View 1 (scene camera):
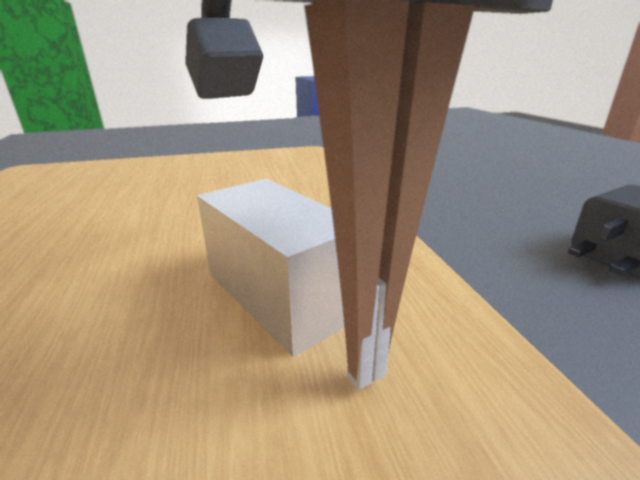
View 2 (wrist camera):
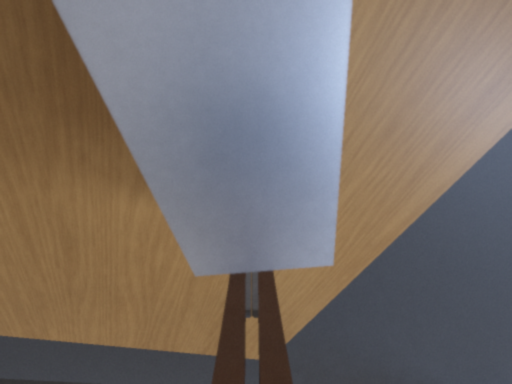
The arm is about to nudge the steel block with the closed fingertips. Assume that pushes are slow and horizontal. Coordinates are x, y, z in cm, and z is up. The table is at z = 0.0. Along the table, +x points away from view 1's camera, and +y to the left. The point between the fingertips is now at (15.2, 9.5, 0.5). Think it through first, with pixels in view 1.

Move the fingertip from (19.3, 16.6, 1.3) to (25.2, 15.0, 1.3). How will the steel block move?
Center of mass: (277, 254)
Path: (203, 294) to (257, 237)
Looking along the push, its line passes 2.8 cm left of the center of mass.
Pushing on the left turns it clockwise.
Answer: It slides, and turns clockwise by about 40° (seen from above).
